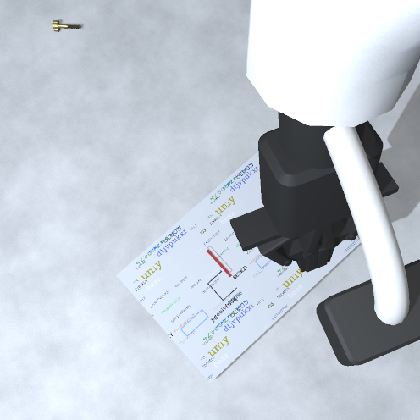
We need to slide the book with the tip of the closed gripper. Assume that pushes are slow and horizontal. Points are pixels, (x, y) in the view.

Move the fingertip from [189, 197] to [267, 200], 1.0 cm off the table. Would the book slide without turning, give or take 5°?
No
